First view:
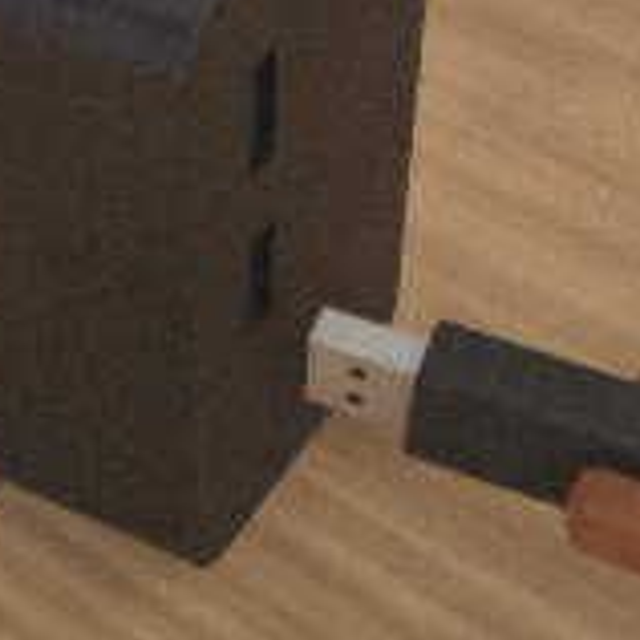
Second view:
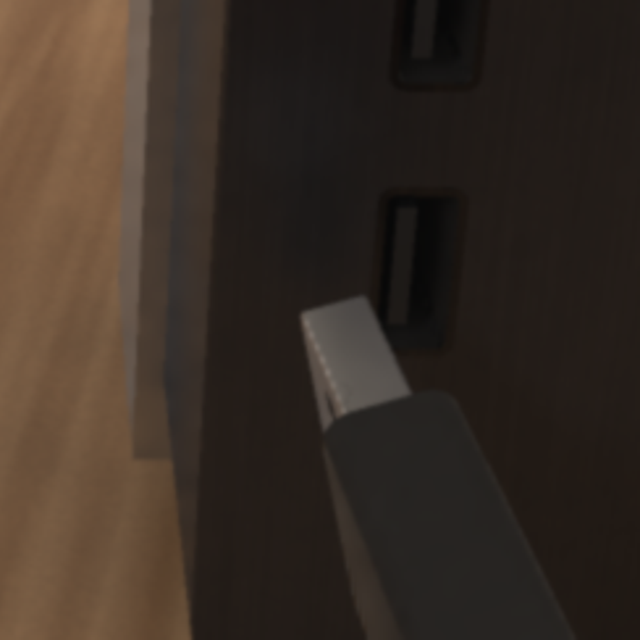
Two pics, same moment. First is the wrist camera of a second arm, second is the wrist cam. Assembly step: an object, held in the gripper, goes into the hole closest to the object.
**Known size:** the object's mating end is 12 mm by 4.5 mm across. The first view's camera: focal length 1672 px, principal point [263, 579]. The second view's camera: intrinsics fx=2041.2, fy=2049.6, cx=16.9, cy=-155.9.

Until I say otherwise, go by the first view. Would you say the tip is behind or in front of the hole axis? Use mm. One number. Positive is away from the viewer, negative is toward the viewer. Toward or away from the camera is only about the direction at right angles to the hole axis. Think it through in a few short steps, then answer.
The first view: tip at [313, 352], hole at [260, 278]
The second view: tip at [344, 370], hole at [416, 273]
Let g be the gap along the axis, d the offset away from the first view's camera, and s the offset downward in the first view
s ≈ 5.4 mm
In the first view it looks 8.0 mm out along the axis: 0.93 g + 0.37 d - 0.01 s = 8.0
In the second view it looks 4.7 mm out along the axis: 0.56 g + 0.75 d + 0.35 s = 4.7
Solving: g = 10.2 mm, d = -3.9 mm
Answer: -3.9

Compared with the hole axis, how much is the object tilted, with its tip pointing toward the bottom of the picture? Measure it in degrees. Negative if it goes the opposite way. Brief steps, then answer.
Tip at [313, 352]
30 mm back along its center line: [582, 442]
If it were straight, that would be at [574, 452]
The difference has a component of 11.5 px toward the top of the picture
At about 9.8 px/mm, that's 11.5 / 9.8 = 1.2 mm
Its tail end leans asin(1.2 / 30) = 2° that way, so its tip points toward the bottom of the picture
Answer: 2

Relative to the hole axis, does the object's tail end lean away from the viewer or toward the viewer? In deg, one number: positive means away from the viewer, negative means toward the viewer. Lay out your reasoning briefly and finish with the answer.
If it were straight, the object would be seen about 71° from end-on
It's seen about 81° from end-on
Its tail end leans 81 - 71 = 10° away from the viewer, so its tip points toward the viewer
Answer: 10

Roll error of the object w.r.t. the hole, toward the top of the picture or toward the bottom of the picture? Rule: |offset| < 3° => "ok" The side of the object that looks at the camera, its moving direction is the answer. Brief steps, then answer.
Across its tip, its midline runs from [305, 369] to [320, 336]
Matched to the hole, that would run from [306, 366] to [319, 339]
So it's rolled about 14° toward the bottom of the picture
Answer: Down

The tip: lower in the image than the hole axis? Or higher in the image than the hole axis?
Lower

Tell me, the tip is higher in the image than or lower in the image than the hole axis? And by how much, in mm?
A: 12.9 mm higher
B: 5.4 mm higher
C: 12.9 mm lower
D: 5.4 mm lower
D
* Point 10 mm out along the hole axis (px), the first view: [340, 308]
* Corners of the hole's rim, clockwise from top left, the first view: [272, 220], [270, 309], [248, 335], [249, 246]
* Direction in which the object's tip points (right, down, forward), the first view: [-0.93, -0.33, 0.13]
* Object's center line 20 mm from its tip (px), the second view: [445, 599]
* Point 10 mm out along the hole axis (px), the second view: [443, 355]
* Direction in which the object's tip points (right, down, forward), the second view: [-0.15, -0.44, 0.89]
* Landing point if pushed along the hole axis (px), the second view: [324, 286]
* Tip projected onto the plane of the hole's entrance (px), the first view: [231, 321]
